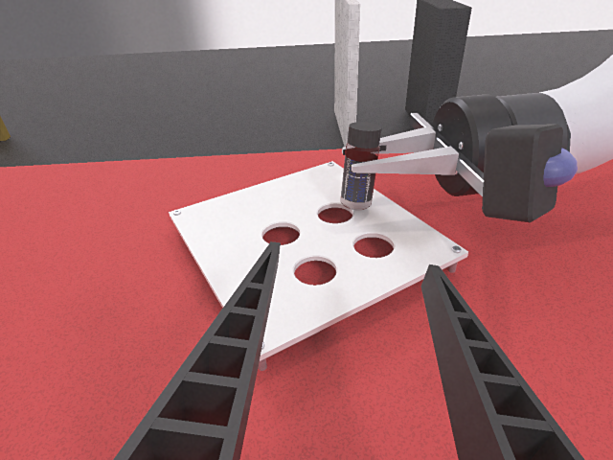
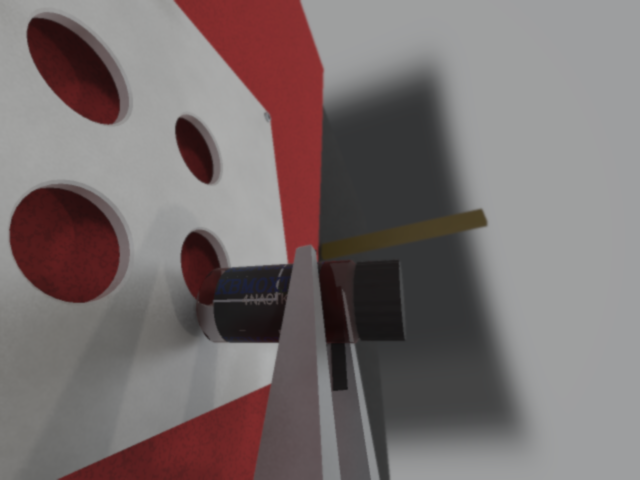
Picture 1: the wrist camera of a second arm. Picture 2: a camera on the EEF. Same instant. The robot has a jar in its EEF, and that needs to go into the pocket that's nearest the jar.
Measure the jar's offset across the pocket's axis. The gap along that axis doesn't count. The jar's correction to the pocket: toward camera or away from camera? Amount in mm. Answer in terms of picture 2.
Away from camera, 8.8 mm.

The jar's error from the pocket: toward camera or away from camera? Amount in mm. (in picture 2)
Toward camera, 8.8 mm.
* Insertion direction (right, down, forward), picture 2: [-0.94, 0.21, 0.27]
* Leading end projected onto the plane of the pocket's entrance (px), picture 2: (200, 307)
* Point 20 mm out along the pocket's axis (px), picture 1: (335, 190)
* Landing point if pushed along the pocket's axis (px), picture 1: (355, 210)

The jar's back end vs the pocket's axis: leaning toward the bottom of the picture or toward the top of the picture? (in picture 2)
Down

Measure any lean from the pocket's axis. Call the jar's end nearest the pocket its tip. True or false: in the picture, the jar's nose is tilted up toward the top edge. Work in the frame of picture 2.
True
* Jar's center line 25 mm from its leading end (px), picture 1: (359, 173)
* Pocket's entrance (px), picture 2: (208, 266)
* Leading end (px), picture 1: (355, 204)
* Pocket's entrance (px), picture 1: (335, 212)
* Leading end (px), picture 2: (214, 304)
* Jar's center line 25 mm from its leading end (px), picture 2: (285, 302)
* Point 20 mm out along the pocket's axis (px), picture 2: (258, 255)
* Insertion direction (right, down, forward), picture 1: [0.04, 0.81, 0.59]
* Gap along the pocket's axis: 5.6 mm

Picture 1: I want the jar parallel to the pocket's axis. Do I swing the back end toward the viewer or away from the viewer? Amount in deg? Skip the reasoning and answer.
6 deg toward
